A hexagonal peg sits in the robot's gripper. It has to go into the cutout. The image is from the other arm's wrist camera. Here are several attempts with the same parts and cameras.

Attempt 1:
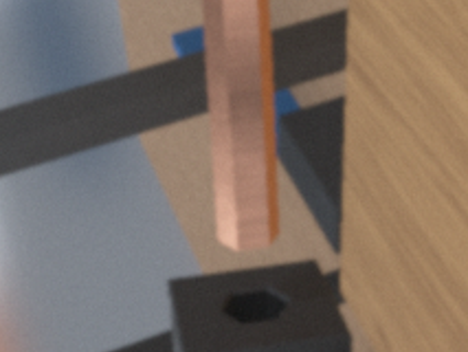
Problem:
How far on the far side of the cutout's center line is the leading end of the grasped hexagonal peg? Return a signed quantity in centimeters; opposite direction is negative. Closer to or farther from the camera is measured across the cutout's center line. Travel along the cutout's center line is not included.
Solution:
-0.01
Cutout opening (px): (254, 304)

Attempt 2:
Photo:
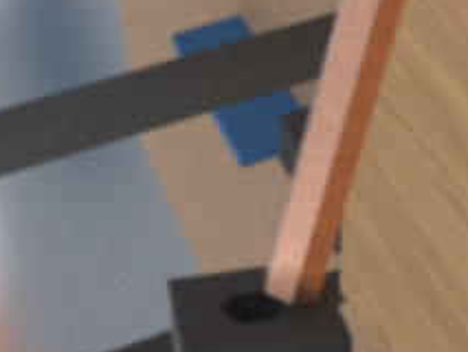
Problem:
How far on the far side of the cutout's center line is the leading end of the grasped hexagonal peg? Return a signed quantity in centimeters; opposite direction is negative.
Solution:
0.08
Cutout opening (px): (254, 304)

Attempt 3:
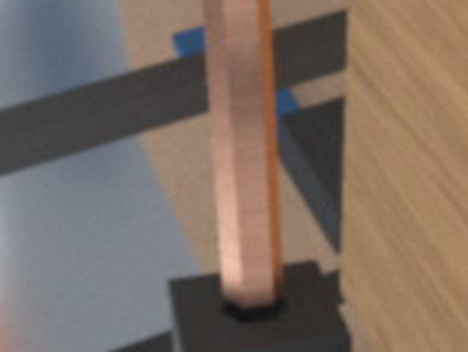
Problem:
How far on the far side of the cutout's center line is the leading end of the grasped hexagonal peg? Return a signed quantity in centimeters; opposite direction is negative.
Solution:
0.00
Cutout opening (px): (254, 304)

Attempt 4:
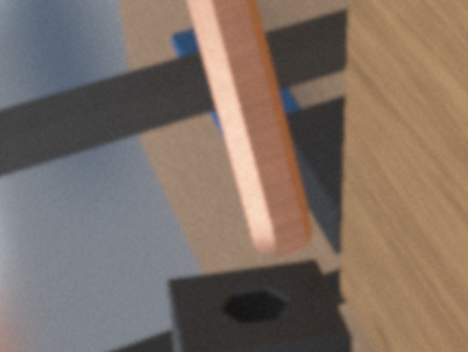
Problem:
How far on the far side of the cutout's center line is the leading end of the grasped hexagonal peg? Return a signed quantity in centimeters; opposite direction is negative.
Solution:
0.12
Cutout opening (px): (254, 304)

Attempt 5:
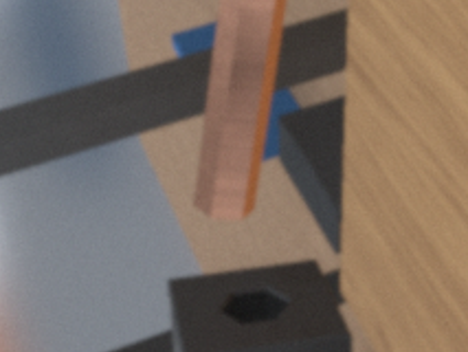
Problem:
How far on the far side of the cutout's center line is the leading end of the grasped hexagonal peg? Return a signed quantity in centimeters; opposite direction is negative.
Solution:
0.28
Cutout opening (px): (254, 304)

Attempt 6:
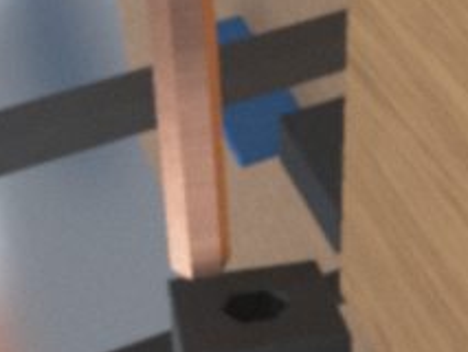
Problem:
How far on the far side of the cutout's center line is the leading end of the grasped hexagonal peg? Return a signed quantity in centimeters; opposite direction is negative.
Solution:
0.30
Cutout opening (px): (254, 304)
